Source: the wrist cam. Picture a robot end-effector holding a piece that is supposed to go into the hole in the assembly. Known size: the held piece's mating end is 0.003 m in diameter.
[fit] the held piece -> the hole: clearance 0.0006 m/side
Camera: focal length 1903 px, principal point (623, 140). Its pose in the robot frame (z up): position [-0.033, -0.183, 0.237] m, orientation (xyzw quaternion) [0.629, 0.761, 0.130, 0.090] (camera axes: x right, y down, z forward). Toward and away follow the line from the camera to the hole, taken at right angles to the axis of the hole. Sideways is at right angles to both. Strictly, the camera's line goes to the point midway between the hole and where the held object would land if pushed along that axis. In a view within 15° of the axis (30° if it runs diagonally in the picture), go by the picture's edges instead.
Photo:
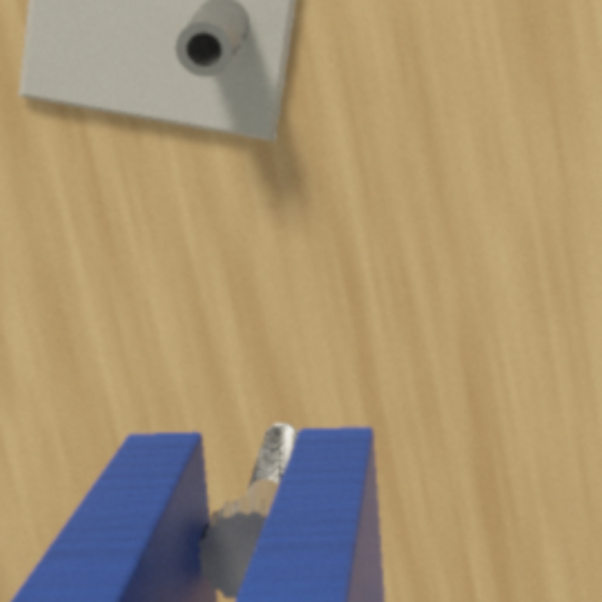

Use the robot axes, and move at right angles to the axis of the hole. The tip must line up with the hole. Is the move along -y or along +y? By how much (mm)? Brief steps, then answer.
Move right ≈ -22.7 mm, along [0.28, 0.96, 0.00]
Move farther from the camera ≈ 1.4 mm, along [0.96, -0.28, 0.00]
y: -22.7 × 0.96 + 1.4 × -0.28 = -22.2 mm
Answer: 22.2 mm -y

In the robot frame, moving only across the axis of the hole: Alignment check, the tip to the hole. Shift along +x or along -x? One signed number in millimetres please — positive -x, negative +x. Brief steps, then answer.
Move right ≈ -22.7 mm, along [0.28, 0.96, 0.00]
Move farther from the camera ≈ 1.4 mm, along [0.96, -0.28, 0.00]
x: -22.7 × 0.28 + 1.4 × 0.96 = -5.0 mm
Answer: 5.0

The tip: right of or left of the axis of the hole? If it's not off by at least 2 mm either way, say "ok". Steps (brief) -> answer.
Tip at (282, 439), hole at (204, 49)
Gap along the axis ≈ 84.0 mm
Pushed straight in, it lands at (381, 121)
Its miss has a component of 190.9 px right
Scale that way ≈ 8.4 px/mm
Offset = 190.9 / 8.4 = 22.7 mm
Answer: Right

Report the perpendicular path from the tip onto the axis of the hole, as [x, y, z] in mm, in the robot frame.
[-5.0, -22.2, 0.0]

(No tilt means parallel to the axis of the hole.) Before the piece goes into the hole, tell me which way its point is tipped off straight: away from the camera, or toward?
Away

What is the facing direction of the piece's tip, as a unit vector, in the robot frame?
[0.04, -0.02, -1.00]

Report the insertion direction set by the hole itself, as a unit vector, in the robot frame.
[0.00, 0.00, -1.00]

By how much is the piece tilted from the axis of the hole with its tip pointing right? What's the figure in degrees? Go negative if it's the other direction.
0

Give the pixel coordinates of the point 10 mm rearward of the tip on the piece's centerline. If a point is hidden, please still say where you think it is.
(266, 496)

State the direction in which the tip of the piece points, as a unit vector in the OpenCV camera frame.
[-0.05, -0.27, 0.96]
